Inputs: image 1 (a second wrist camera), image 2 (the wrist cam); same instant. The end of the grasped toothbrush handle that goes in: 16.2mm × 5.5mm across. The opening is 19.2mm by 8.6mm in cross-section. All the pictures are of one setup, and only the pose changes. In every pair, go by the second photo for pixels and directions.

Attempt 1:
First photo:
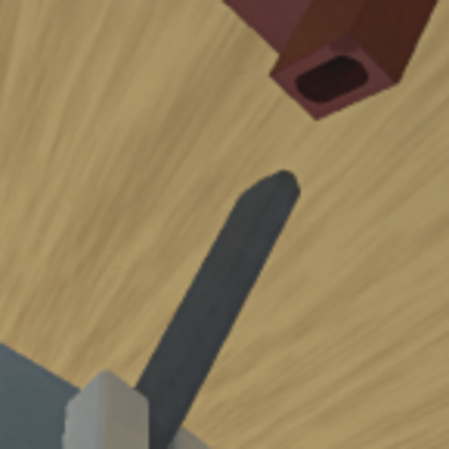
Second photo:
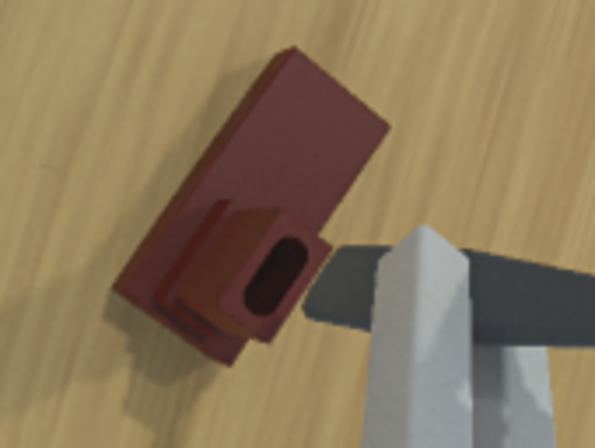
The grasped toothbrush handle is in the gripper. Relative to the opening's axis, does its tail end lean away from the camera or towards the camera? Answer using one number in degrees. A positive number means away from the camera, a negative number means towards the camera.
0
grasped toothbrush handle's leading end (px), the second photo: [323, 281]
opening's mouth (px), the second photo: [275, 276]

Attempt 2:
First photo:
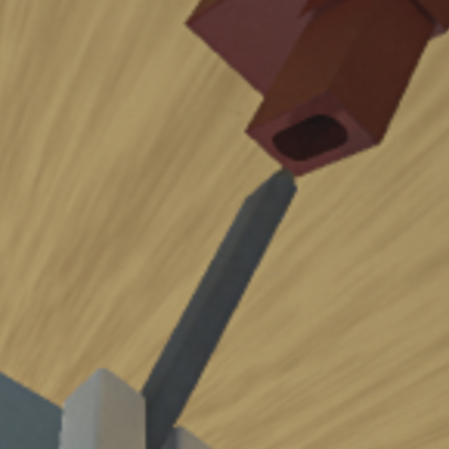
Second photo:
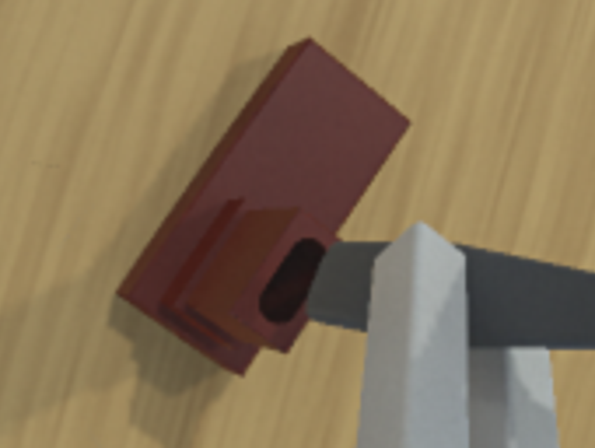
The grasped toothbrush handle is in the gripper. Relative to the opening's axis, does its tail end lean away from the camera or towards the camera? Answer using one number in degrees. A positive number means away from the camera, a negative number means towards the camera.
0
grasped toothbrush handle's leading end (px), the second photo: [322, 281]
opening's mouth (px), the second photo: [293, 281]
